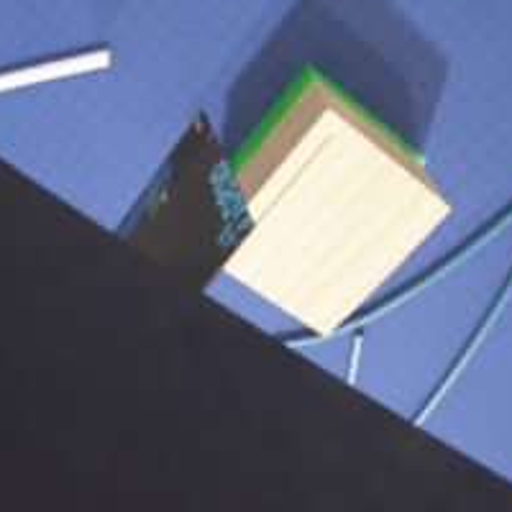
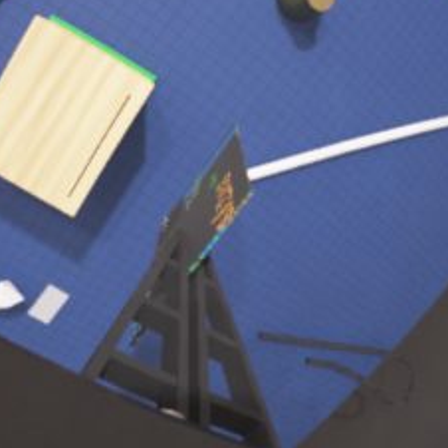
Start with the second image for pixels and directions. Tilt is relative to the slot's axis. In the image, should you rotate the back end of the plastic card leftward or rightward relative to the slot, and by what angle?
Rightward, 11°

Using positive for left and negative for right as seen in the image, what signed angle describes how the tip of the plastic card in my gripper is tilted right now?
-11°

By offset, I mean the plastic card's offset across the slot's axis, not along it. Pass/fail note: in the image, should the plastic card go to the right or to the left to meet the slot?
To the left

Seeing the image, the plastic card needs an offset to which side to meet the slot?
The left

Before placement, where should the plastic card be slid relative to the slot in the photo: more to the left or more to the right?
It should be slid more to the left.

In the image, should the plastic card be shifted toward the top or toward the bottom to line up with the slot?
Toward the top

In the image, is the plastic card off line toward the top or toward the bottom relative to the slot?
Toward the bottom

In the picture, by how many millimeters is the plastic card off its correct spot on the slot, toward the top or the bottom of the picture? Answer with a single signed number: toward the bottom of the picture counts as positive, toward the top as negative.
+9.4 mm

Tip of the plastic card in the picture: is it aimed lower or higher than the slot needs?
higher

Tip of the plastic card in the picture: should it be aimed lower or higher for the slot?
lower

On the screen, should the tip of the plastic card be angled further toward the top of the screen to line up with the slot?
No
